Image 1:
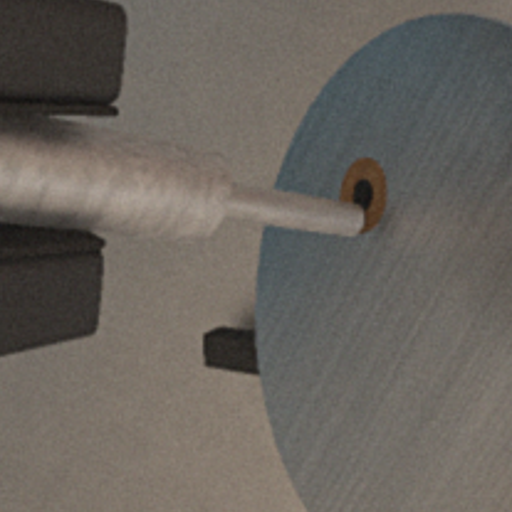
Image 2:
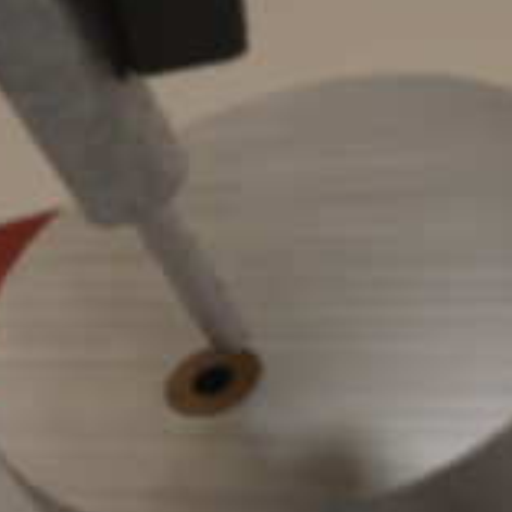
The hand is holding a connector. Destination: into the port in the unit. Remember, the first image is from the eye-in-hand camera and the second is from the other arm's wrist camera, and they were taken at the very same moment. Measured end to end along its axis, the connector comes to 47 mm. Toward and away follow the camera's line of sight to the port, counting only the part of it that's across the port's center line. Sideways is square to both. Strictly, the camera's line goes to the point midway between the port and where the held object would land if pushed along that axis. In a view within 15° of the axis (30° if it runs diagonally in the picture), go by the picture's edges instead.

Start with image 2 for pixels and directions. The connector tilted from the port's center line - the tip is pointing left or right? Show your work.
Tip at (234,344)
30 mm back along its center line: (53,51)
If it were straight, that would be at (95,31)
The difference has a component of 46.7 px left
At about 13.42 px/mm, that's 46.7 / 13.42 = 3.5 mm
Its rear end leans asin(3.5 / 30) = 7° that way, so its tip points right
Final answer: Right
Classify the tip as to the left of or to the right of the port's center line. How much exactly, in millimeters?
Right, 3.3 mm
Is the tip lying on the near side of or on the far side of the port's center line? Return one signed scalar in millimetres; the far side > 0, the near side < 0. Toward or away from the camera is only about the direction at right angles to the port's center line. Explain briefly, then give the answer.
Image 2: tip at (234,344), port at (213,380)
Image 1: tip at (357,221), port at (362,195)
Let g be the gap along the axis, d the offset away from image 2's camera, and s the offset to the right in image 2
s ≈ 3.3 mm
In image 2 it looks 2.1 mm out along the axis: 0.8 g + 0.61 d - 0.01 s = 2.1
In image 1 it looks 0.3 mm out along the axis: 0.83 g - 0.56 d - 0.01 s = 0.3
Solving: g = 1.5 mm, d = 1.6 mm
Final answer: 1.6
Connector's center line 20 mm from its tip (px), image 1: (184,193)
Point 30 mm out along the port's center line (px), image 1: (75,178)
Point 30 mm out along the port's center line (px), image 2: (68,76)
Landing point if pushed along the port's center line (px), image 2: (240,356)
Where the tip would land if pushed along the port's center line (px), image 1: (368,221)
